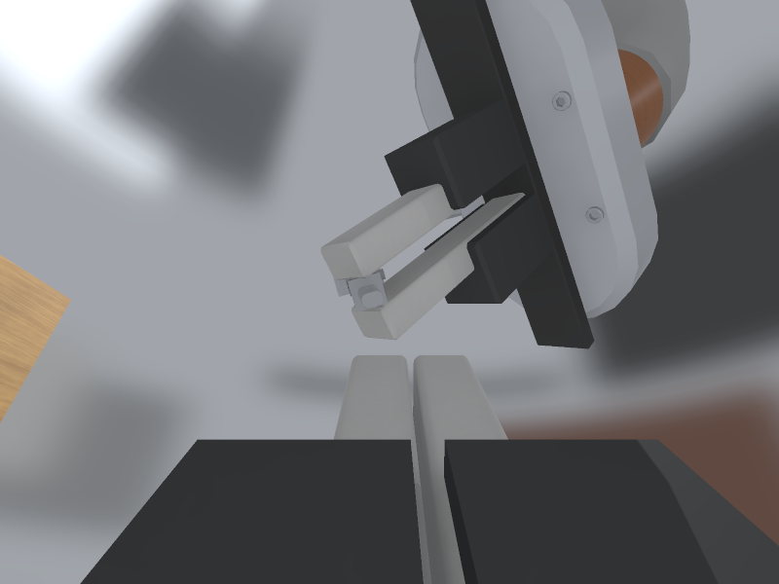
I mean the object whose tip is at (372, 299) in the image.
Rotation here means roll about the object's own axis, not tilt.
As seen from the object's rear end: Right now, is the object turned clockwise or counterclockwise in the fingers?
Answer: Counterclockwise

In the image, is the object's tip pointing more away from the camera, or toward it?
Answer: Toward

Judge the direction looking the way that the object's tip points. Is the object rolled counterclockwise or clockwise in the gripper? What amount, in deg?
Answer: Counterclockwise, 10 degrees
